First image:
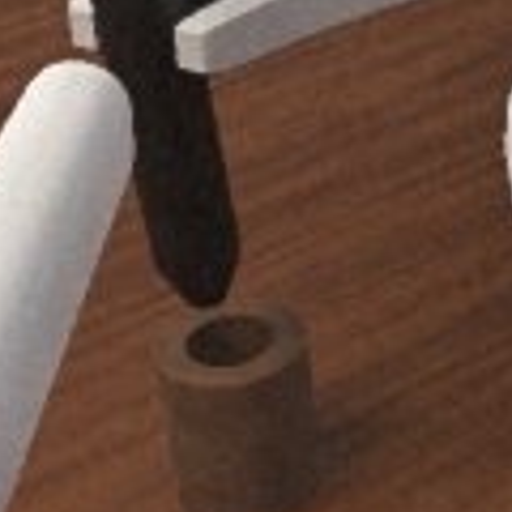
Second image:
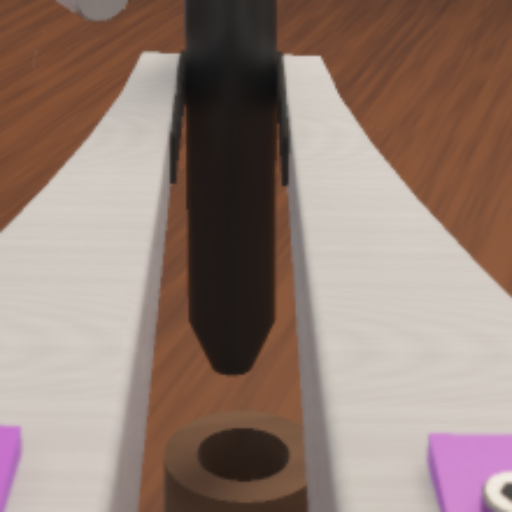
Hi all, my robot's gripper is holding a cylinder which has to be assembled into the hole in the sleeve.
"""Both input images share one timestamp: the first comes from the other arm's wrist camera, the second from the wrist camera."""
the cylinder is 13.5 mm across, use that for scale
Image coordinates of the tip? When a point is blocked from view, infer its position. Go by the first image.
(207, 296)
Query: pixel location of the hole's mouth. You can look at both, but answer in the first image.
(229, 340)
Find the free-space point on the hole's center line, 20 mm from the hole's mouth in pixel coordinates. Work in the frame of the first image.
(213, 232)
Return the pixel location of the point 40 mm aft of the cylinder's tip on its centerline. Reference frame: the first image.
(156, 70)
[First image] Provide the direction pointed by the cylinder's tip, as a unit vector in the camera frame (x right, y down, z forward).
[0.12, 0.85, 0.52]
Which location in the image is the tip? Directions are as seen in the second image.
(232, 366)
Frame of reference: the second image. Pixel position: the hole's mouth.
(243, 453)
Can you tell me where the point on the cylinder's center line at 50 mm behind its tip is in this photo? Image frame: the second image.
(230, 51)
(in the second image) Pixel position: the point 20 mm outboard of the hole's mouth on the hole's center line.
(244, 339)
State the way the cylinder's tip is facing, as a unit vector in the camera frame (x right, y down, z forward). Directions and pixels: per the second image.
[0.00, 0.97, 0.26]
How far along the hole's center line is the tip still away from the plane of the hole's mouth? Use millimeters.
12 mm
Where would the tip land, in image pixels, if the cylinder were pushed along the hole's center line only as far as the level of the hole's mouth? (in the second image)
(231, 433)
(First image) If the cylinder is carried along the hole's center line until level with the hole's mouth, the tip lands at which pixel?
(217, 361)
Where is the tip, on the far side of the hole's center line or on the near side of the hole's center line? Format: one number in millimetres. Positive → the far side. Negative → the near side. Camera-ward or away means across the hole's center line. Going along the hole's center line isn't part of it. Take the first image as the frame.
-5
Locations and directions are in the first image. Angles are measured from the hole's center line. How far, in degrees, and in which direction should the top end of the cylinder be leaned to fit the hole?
3° to the right
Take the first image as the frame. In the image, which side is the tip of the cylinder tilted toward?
Right
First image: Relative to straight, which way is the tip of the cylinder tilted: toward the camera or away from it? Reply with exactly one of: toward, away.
away
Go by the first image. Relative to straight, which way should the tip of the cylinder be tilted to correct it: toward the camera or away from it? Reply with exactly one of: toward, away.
toward
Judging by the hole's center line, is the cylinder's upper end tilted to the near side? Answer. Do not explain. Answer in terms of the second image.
No
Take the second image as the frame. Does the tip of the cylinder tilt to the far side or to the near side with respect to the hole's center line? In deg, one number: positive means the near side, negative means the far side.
5
